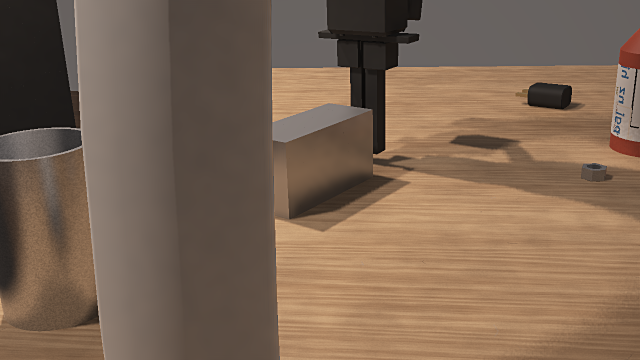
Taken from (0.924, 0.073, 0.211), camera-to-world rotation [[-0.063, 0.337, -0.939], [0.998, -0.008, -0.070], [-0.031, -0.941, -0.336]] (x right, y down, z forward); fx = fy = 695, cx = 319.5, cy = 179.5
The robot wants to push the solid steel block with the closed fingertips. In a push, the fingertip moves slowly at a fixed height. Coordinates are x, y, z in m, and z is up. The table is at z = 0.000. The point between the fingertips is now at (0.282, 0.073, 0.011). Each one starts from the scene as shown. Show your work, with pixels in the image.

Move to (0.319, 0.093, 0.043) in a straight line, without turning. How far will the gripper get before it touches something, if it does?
Path of the gripper's tip: (368, 150) to (390, 127)
Height above the table: 0.011 m to 0.043 m
Nothing is in the way.
Answer: All the way

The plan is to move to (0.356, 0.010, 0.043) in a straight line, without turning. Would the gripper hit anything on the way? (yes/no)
Path of the gripper's tip: (368, 150) to (294, 141)
Height above the table: 0.011 m to 0.043 m
After 0.030 m, a finger hits the solid steel block at (330, 103).
Answer: yes

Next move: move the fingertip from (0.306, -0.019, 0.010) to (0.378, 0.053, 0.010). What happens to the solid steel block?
Center of mass: (310, 156)
Path: (270, 160) to (343, 186)
Looking along the push, its line passes 0.011 m left of the center of mass.
Pushing on the left turns it clockwise.
Answer: It slides, and turns clockwise by about 45° (seen from above).
